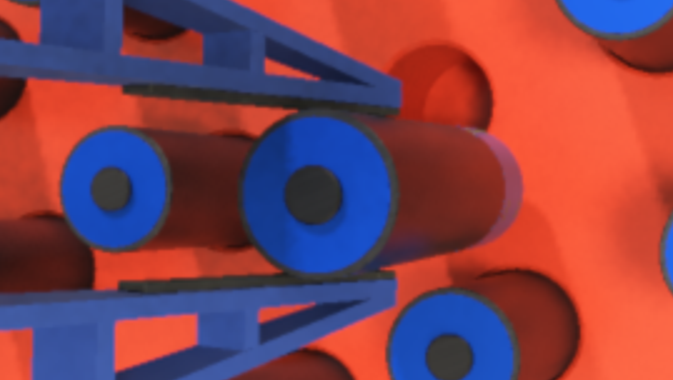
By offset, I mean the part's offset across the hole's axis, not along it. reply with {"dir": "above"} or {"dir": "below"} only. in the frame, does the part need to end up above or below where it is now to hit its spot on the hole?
{"dir": "above"}
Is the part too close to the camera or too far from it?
Too close
